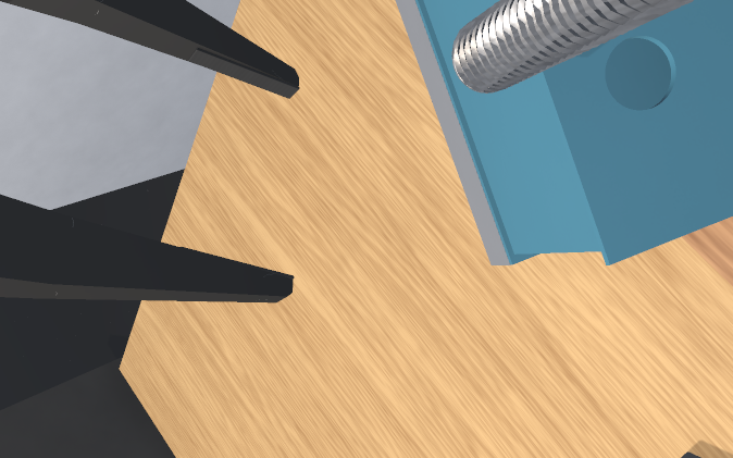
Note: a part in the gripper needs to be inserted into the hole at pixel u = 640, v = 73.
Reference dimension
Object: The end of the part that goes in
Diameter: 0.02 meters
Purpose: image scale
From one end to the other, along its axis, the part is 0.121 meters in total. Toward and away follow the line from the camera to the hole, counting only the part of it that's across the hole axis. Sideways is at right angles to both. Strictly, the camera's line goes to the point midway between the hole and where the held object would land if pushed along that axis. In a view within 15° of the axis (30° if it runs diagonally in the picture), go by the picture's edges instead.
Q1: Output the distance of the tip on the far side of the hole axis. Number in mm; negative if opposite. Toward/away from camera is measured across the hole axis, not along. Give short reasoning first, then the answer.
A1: Tip at [485, 56], hole at [640, 73]
Gap along the axis ≈ 10.7 mm
Pushed straight in, it lands at [471, 67]
Its miss has a component of 148.3 px toward the camera
Scale that way ≈ 3.55 px/mm
Offset = 148.3 / 3.55 = 41.8 mm
Answer: -41.8
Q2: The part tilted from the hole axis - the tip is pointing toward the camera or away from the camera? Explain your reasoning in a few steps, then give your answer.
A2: If it were straight, the part would be seen about 24° from end-on
It's seen about 28° from end-on
Its rear end leans 28 - 24 = 4° away from the camera, so its tip points toward the camera
Answer: toward
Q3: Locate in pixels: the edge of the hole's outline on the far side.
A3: [672, 55]
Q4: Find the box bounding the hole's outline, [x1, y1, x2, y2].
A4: [605, 35, 675, 110]
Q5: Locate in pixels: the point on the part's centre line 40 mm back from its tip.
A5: [568, 8]
